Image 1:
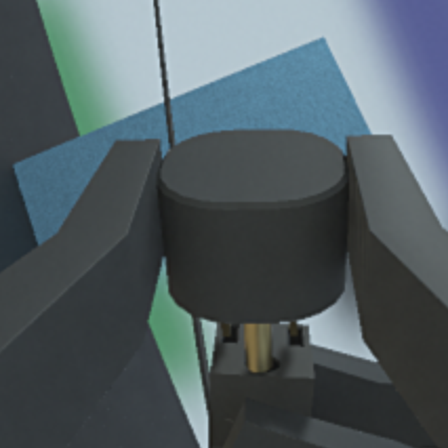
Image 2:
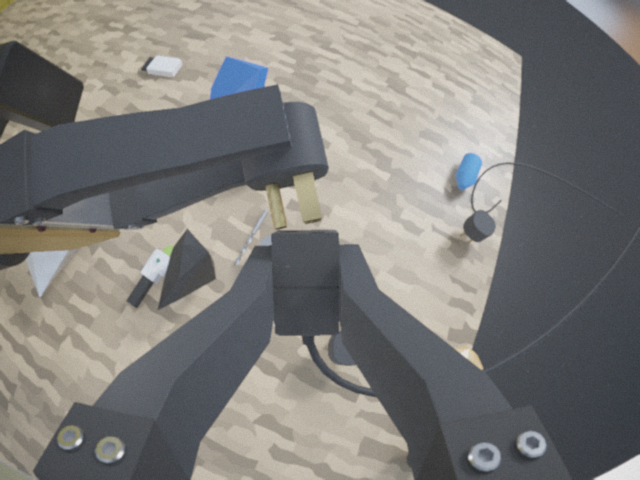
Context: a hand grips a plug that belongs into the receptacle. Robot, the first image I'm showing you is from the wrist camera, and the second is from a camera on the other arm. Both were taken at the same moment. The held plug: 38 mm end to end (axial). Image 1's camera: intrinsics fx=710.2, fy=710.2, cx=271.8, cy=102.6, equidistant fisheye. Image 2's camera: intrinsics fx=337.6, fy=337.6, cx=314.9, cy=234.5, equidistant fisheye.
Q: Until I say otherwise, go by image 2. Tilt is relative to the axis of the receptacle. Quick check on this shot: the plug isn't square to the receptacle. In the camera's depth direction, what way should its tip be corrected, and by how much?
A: Away from the camera, 5°

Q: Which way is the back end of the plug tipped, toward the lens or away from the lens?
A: Away from the lens

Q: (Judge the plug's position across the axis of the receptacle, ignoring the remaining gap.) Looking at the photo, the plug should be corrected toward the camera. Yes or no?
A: Yes

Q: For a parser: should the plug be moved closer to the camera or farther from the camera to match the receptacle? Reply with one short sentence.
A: It should be moved closer to the camera.

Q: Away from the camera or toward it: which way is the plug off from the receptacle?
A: away

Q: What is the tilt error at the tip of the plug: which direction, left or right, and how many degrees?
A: Right, 11°

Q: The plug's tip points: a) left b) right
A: b

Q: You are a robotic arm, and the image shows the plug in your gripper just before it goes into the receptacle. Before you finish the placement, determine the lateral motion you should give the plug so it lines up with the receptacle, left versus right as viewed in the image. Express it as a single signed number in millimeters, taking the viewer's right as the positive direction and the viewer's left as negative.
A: +2.6 mm

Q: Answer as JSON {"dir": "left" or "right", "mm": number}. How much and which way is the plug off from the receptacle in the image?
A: {"dir": "left", "mm": 2.6}
